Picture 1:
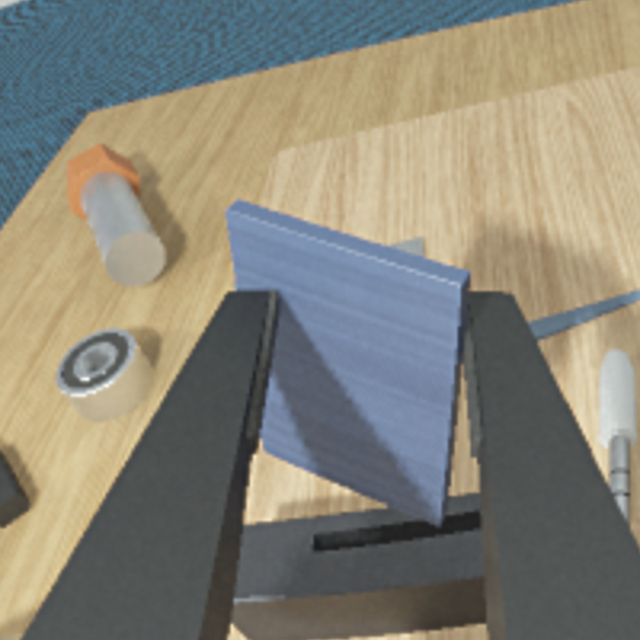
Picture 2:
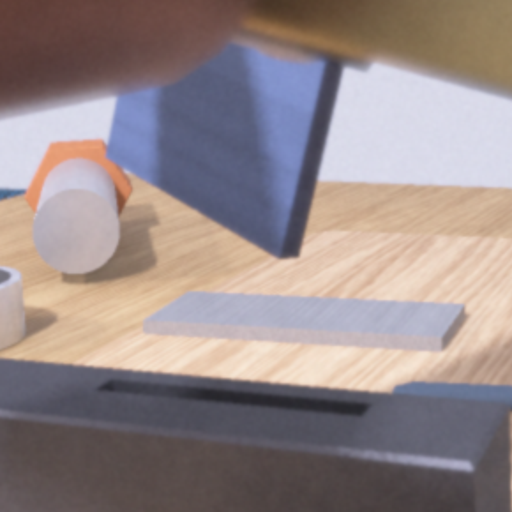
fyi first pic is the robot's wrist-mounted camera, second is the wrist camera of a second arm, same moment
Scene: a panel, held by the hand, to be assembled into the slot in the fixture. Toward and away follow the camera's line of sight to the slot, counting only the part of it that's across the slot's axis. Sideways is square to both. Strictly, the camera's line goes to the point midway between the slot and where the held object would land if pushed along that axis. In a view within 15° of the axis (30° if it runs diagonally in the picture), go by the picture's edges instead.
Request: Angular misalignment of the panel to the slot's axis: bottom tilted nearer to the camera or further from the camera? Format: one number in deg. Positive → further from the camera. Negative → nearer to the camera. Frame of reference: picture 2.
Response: 7

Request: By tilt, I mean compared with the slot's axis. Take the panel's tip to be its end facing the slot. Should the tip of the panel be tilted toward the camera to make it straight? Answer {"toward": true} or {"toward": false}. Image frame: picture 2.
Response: {"toward": true}

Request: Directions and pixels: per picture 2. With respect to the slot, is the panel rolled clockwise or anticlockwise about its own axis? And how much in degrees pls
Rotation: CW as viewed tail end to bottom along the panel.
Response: clockwise, 26 degrees

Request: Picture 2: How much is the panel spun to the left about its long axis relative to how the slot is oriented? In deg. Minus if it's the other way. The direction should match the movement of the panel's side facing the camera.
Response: 26

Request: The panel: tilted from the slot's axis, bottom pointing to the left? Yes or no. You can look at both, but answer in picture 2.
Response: yes

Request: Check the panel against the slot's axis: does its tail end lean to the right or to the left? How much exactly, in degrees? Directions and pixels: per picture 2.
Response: right, 15 degrees

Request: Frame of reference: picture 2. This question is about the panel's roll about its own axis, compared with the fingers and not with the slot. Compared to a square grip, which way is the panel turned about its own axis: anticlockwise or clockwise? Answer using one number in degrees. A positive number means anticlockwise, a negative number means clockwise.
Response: -26

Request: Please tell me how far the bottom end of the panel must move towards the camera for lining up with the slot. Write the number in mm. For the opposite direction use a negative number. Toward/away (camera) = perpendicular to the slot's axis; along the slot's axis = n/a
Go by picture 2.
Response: -3.9
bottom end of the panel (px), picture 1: (352, 483)
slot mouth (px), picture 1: (398, 532)
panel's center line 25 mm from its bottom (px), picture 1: (348, 413)
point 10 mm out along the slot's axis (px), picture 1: (387, 512)
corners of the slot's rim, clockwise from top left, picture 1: (313, 534), (487, 508), (488, 527), (312, 552)
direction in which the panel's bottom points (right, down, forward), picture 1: [0.03, 0.86, 0.51]
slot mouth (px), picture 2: (228, 396)
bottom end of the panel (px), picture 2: (194, 204)
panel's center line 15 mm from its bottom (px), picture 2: (214, 109)
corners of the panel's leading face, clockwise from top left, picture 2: (104, 158), (123, 158), (299, 258), (278, 260)
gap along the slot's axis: 31.5 mm
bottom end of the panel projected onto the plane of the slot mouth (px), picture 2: (205, 406)
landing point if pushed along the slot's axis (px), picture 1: (391, 550)

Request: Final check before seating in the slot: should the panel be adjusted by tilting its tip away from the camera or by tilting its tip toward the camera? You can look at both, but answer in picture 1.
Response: It should be adjusted by tilting its tip 7° toward the camera.

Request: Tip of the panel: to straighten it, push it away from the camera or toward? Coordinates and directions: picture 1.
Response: Toward
